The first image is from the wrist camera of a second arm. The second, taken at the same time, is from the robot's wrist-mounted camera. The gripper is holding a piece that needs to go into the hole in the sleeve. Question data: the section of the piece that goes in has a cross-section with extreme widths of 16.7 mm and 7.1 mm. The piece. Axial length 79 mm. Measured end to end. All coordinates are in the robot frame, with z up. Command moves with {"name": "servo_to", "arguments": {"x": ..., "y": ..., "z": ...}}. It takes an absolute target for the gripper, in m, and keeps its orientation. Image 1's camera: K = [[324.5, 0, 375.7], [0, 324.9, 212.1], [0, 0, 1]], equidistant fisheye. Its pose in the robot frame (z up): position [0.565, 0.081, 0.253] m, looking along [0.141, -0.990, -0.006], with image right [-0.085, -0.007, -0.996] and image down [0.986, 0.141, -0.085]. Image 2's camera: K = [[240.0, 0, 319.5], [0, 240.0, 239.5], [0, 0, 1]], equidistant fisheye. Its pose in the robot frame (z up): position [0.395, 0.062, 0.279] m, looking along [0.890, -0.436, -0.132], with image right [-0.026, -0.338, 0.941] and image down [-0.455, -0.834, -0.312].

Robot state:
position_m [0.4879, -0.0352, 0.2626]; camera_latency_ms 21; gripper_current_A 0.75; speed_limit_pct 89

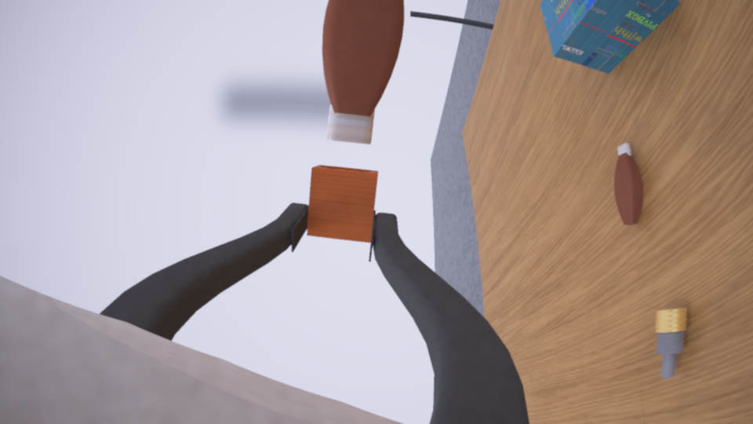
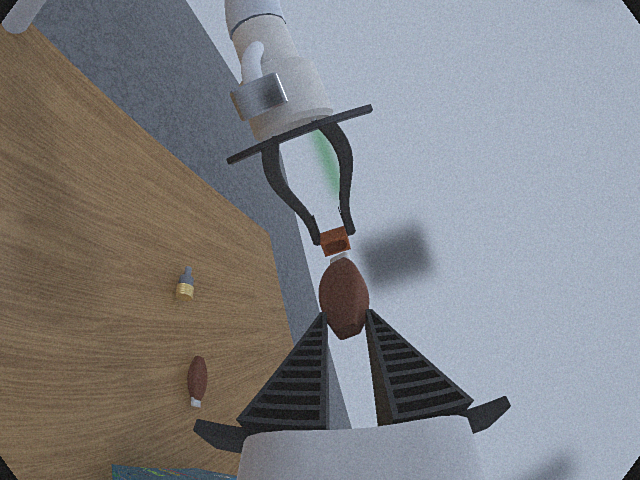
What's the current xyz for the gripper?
[0.4879, -0.0352, 0.2626]
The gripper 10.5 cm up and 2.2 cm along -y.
{"name": "servo_to", "arguments": {"x": 0.4879, "y": -0.0572, "z": 0.3676}}
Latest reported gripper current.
0.75 A
